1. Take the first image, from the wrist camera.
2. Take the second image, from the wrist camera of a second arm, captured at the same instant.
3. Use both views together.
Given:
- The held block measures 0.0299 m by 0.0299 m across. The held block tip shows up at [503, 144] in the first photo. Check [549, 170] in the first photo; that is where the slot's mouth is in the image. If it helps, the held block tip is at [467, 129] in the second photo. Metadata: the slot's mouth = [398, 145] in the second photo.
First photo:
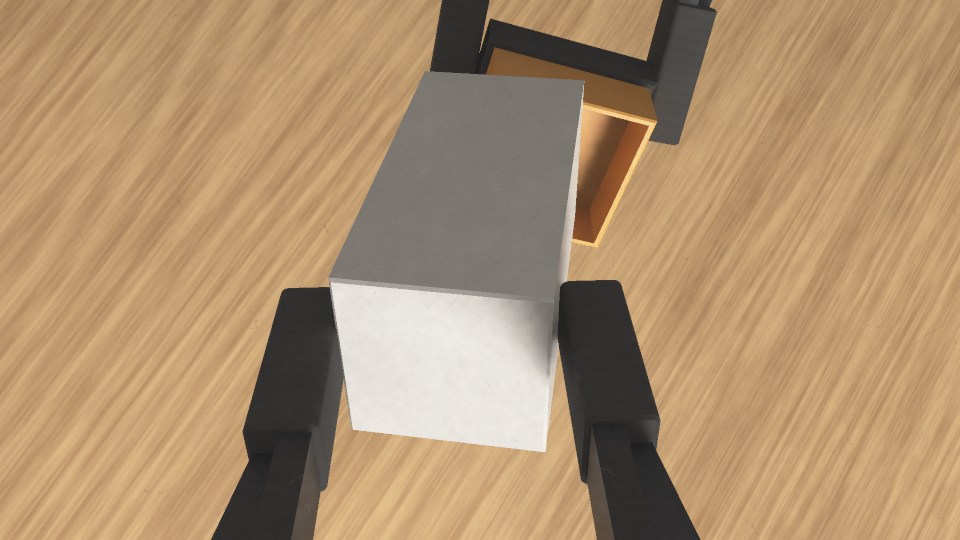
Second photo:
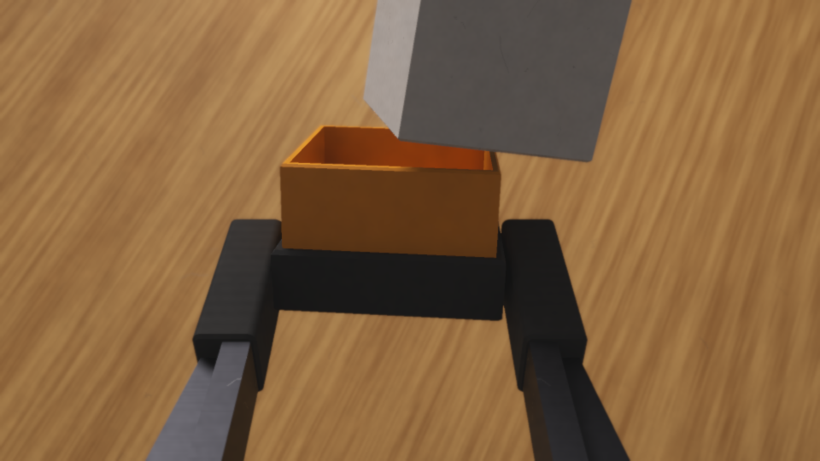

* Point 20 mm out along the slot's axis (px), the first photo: [553, 229]
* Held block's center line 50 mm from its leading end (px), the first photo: [459, 309]
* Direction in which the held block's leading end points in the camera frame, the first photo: [0.16, -0.61, 0.78]
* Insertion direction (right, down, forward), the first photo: [0.03, -0.64, 0.77]
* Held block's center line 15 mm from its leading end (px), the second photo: [485, 36]
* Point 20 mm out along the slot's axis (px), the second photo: [400, 25]
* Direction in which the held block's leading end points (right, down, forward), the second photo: [-0.16, 0.94, 0.31]
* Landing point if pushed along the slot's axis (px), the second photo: [466, 155]
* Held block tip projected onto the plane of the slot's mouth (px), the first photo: [503, 133]
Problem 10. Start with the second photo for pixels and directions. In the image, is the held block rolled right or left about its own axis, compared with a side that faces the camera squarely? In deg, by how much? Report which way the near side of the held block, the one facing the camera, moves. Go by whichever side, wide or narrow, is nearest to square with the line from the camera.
Right, 19°
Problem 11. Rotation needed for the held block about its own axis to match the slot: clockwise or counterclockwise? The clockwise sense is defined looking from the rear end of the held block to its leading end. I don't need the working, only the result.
Clockwise
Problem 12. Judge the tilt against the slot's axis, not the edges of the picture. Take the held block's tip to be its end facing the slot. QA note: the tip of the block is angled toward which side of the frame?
Left
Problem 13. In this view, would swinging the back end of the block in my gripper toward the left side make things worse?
No
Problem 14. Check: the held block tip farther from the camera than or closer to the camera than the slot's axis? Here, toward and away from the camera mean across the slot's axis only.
Closer
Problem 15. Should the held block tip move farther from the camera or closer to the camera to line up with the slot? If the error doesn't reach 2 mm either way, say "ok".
Farther
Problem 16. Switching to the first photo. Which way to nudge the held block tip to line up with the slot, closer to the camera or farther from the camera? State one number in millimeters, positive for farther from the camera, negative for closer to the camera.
9
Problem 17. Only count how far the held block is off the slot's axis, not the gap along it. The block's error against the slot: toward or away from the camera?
Toward
